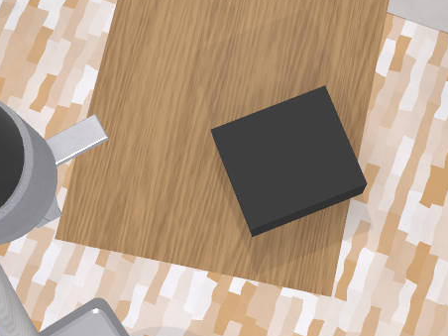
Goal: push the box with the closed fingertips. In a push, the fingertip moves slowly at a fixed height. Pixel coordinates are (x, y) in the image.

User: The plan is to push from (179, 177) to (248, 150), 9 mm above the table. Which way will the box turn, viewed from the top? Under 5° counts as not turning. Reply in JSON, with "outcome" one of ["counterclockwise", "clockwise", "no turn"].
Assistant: {"outcome": "clockwise"}
